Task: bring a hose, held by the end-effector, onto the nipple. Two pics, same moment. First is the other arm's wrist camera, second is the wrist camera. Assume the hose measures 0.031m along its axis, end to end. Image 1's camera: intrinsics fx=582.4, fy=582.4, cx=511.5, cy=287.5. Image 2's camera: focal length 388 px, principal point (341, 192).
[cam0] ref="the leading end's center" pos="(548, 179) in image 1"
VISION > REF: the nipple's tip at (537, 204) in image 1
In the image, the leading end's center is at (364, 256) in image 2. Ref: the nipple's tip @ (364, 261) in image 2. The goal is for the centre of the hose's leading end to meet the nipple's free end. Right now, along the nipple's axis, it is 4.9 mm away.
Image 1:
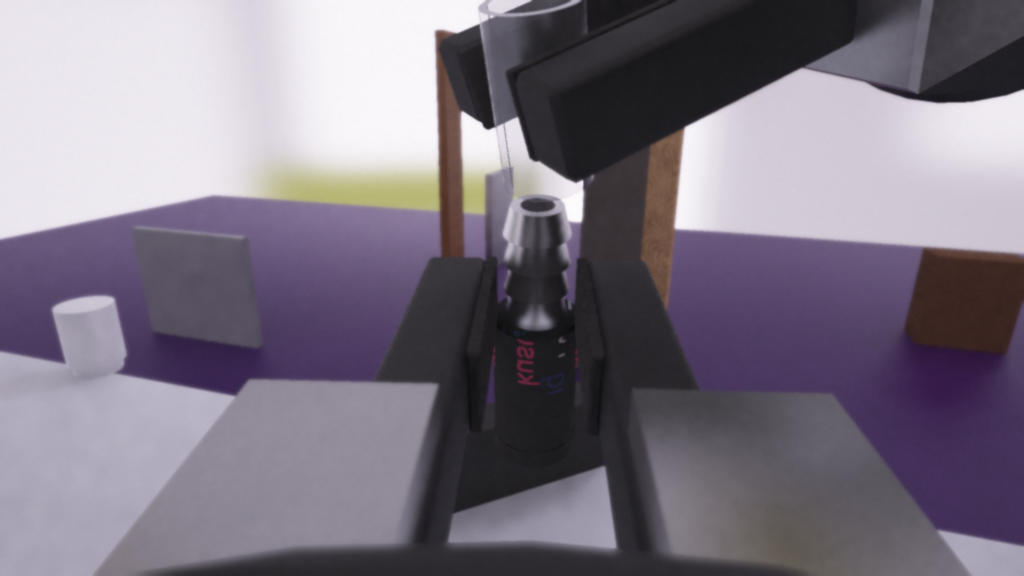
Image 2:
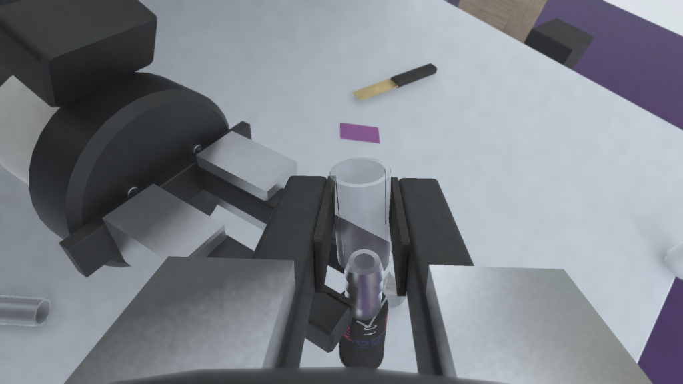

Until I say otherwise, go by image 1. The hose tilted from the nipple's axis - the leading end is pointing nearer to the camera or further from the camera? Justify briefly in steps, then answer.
If it were straight, the hose would be seen about 69° from end-on
It's seen about 62° from end-on
Its tail end leans 69 - 62 = 7° nearer to the camera, so its leading end points further from the camera
Answer: further
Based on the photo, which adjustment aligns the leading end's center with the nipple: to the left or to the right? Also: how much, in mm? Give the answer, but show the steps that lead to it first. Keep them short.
Leading end at (548, 179), nipple at (537, 204)
Gap along the axis ≈ 4.9 mm
Pushed straight on, it lands at (547, 203)
Its miss has a component of 9.8 px to the right
Scale that way ≈ 5.22 px/mm
Offset = 9.8 / 5.22 = 1.9 mm
Answer: left, 1.9 mm
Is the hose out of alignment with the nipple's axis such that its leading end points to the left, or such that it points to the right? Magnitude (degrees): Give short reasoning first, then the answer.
Leading end at (548, 179)
20 mm back along its center line: (538, 72)
If it were straight, that would be at (551, 67)
The difference has a component of 13.1 px to the left
At about 5.95 px/mm, that's 13.1 / 5.95 = 2.2 mm
Its tail end leans asin(2.2 / 20) = 6° that way, so its leading end points to the right
Answer: right, 6 degrees
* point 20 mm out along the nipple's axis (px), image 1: (539, 97)
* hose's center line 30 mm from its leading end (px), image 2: (360, 174)
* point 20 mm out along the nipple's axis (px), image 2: (365, 218)
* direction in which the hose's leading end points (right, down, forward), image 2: [0.07, 0.85, 0.53]
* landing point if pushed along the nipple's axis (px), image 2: (364, 266)
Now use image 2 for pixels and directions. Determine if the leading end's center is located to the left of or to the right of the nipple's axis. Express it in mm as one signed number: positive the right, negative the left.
0.0
